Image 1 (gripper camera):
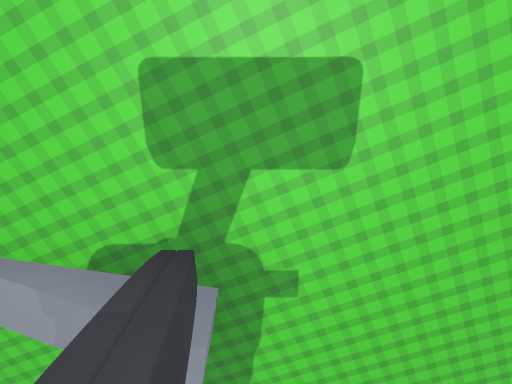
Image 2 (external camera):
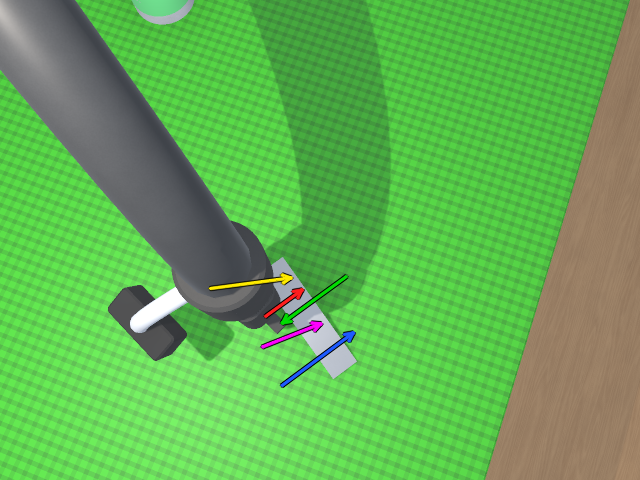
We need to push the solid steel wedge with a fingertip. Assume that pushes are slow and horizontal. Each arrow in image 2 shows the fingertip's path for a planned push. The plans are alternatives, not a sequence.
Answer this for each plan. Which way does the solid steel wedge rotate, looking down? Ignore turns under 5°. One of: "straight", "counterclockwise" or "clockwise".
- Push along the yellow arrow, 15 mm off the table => clockwise
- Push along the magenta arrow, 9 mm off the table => counterclockwise
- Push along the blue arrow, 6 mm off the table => counterclockwise
